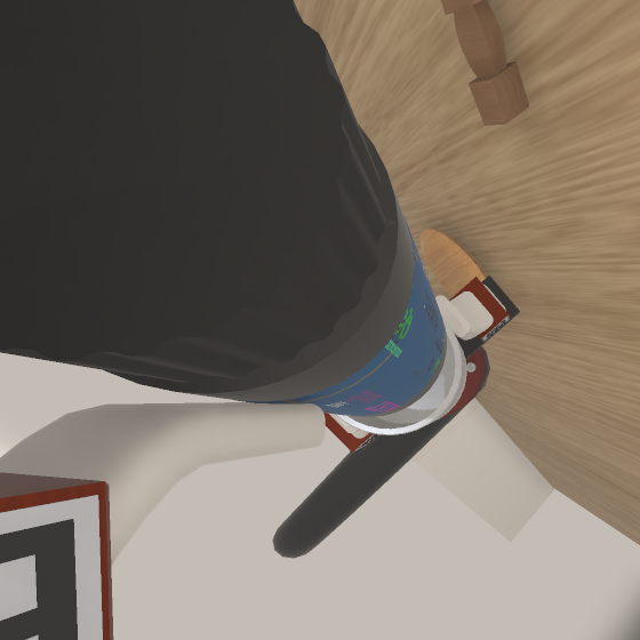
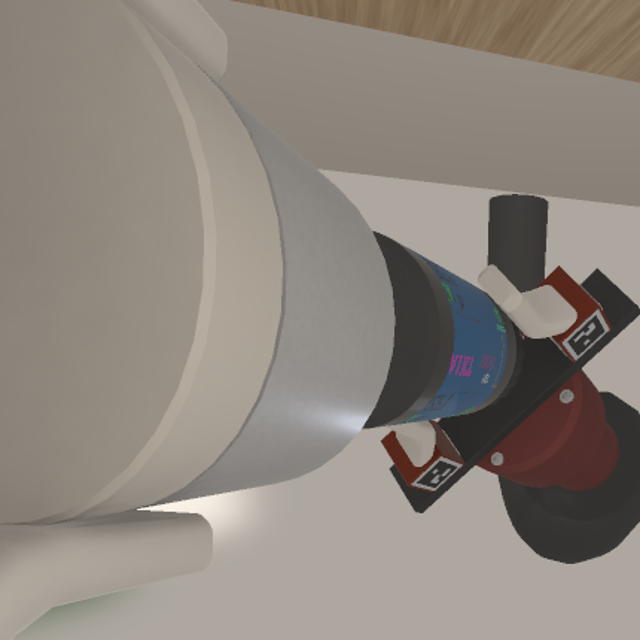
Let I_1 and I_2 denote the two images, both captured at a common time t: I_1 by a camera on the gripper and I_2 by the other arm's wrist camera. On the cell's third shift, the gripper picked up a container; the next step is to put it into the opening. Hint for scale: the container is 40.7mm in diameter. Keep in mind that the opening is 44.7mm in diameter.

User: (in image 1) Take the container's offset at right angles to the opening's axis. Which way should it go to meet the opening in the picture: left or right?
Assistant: Left

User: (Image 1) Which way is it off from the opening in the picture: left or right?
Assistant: Right

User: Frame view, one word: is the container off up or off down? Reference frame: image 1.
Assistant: up

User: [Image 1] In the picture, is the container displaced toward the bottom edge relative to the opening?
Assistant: No

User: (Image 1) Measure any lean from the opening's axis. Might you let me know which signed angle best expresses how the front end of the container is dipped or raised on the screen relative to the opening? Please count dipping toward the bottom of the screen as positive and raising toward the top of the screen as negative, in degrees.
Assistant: +6°
